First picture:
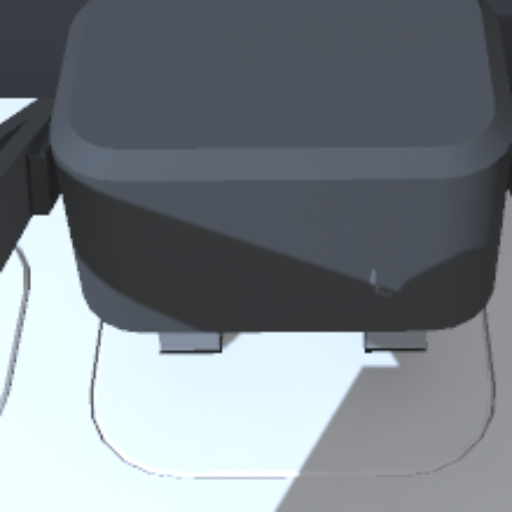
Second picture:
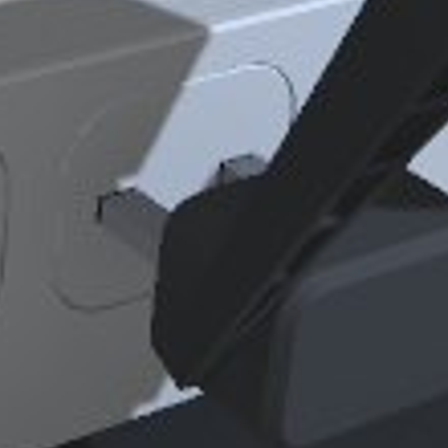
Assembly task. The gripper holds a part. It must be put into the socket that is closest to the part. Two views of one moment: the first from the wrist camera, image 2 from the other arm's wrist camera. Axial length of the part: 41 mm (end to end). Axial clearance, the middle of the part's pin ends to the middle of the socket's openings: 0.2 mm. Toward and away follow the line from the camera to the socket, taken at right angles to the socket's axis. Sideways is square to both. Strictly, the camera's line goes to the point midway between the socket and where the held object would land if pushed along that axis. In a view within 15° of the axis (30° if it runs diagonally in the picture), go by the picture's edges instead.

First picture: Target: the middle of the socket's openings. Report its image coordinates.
(293, 336)
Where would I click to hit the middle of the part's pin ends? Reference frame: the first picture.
(293, 336)
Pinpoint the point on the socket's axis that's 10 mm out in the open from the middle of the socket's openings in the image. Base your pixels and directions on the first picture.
(291, 277)
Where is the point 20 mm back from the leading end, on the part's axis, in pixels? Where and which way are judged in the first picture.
(288, 214)
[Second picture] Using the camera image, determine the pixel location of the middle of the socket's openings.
(176, 187)
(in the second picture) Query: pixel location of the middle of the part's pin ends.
(177, 186)
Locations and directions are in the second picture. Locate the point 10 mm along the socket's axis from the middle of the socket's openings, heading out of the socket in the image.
(225, 222)
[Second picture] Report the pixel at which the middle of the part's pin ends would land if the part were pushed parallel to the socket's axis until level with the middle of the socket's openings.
(177, 186)
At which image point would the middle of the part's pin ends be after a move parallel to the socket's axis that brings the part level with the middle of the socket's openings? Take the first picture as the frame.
(293, 337)
